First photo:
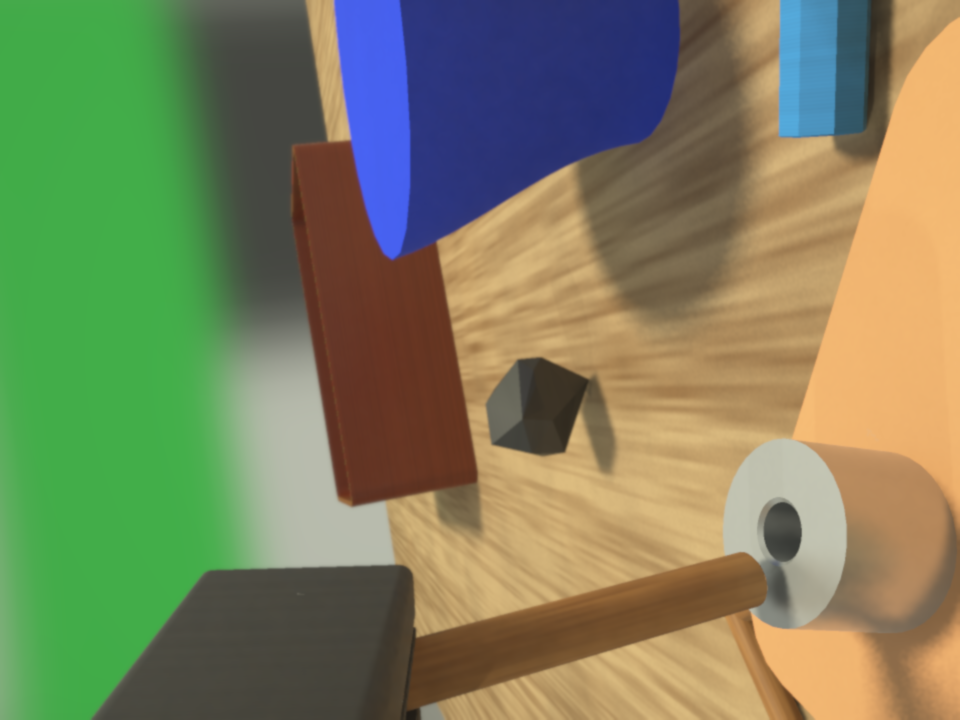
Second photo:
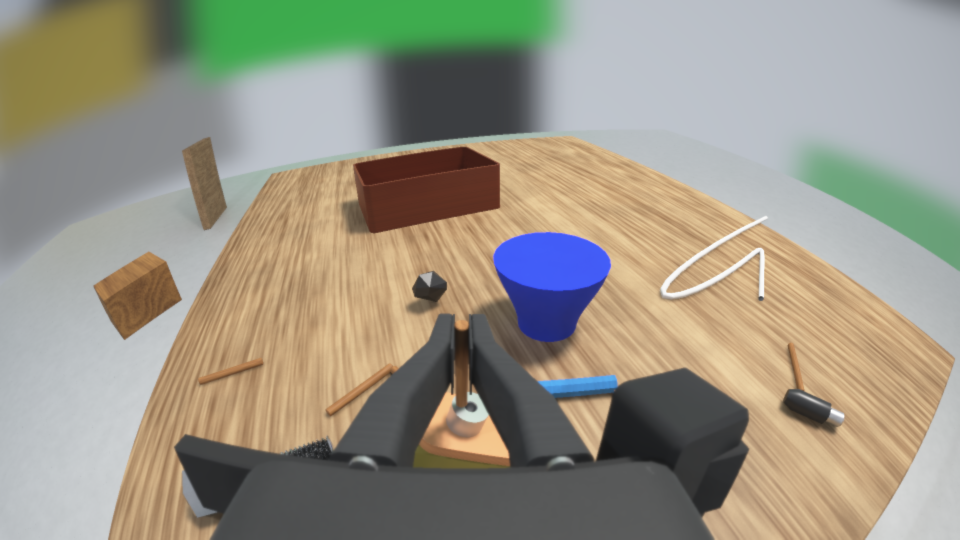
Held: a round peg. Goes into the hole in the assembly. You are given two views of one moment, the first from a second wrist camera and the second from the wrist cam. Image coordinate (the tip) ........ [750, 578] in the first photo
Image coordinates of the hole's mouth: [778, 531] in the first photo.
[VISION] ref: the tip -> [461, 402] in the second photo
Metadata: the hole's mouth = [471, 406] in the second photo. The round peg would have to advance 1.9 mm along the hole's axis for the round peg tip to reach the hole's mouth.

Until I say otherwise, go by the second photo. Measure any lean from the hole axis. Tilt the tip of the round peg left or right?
Left
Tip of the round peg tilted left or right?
Right
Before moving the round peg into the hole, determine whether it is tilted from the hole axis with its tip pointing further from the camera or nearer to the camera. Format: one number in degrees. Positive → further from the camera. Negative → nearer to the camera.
11
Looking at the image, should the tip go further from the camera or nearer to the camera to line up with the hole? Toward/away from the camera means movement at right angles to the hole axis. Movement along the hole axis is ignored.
Further
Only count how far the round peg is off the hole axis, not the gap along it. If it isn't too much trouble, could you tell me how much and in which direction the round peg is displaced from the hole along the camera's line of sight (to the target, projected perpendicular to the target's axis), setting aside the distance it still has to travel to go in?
1.7 mm toward the camera
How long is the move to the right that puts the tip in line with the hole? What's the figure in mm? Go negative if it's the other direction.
4.6
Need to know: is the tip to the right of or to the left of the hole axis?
Left
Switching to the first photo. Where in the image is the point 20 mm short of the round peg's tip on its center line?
[568, 629]
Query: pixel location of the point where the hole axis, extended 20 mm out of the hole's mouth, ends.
[593, 516]
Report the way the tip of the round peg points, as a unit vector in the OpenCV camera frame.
[0.92, -0.12, 0.38]
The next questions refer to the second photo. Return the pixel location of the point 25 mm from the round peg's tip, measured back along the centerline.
[461, 370]
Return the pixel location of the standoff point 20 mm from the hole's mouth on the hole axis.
[482, 378]
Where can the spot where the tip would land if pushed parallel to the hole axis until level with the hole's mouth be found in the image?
[460, 405]
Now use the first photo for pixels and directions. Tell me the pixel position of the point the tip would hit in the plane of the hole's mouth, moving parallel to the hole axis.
[767, 579]
